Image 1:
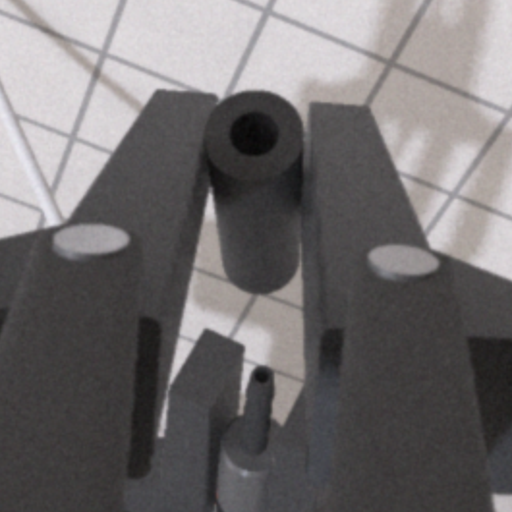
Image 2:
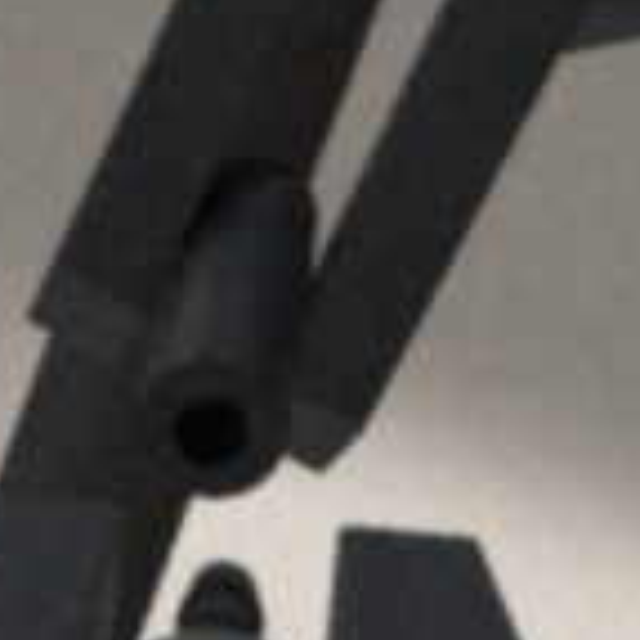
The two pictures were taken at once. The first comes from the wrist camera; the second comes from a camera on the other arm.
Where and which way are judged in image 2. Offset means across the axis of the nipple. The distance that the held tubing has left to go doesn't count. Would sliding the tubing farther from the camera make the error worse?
No

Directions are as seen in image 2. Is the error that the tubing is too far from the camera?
No

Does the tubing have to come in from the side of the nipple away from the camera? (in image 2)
No

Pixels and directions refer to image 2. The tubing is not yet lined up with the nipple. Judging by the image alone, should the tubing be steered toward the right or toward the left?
Toward the right

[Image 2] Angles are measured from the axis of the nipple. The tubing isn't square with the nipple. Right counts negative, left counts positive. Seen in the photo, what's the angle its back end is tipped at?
-2°

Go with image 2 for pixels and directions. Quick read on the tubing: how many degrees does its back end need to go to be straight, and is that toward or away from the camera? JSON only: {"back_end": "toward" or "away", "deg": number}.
{"back_end": "away", "deg": 14}

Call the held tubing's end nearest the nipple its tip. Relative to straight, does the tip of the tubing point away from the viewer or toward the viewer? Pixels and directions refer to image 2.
away

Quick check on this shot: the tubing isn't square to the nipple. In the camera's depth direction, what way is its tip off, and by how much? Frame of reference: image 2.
Away from the camera, 14°
